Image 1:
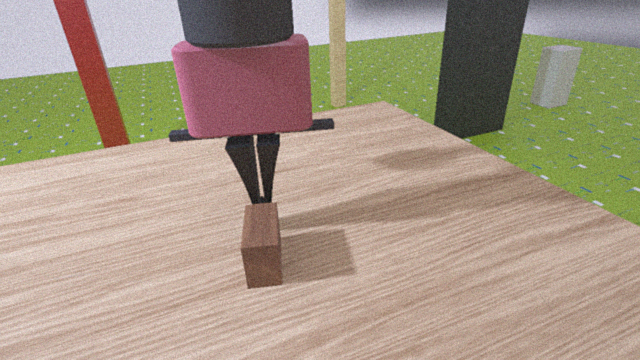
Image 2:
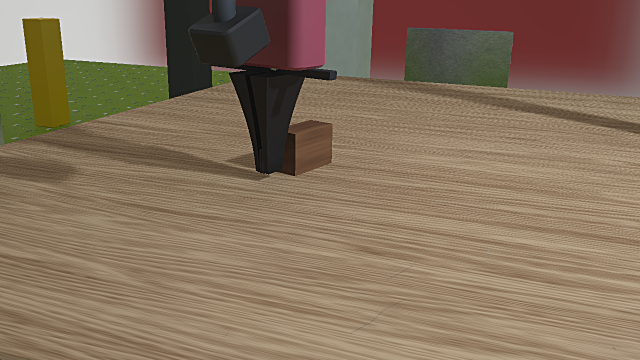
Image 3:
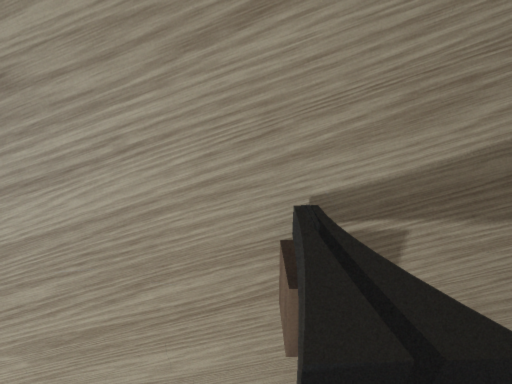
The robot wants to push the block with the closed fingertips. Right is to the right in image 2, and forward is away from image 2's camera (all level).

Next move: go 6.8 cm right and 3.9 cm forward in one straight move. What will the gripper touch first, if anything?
The block
